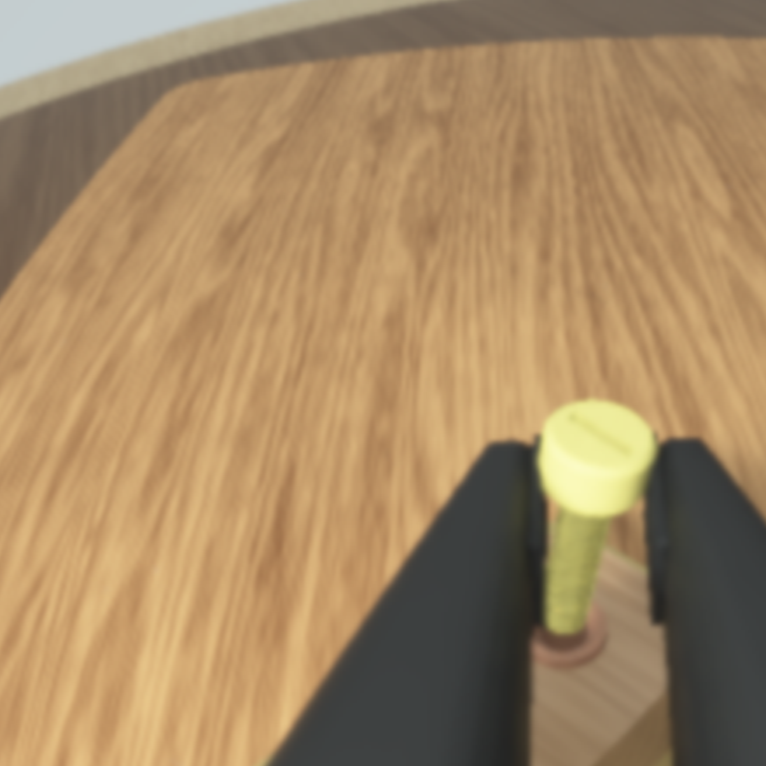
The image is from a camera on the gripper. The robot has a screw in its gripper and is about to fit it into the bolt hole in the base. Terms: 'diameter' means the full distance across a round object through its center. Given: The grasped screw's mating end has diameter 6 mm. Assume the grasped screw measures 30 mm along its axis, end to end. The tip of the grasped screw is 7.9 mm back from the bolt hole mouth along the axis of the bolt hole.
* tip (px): [563, 615]
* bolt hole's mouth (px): [563, 625]
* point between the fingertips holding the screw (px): [595, 476]
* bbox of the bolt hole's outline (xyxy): [539, 606, 588, 645]
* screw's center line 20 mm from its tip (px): [586, 504]
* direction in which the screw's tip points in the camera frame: [-0.14, 0.69, 0.71]
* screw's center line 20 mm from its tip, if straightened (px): [557, 501]
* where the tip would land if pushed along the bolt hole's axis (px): [565, 652]
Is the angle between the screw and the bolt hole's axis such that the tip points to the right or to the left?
left
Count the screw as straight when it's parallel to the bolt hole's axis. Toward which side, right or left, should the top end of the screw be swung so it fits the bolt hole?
left
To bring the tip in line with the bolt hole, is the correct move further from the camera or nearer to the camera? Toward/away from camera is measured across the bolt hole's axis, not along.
further
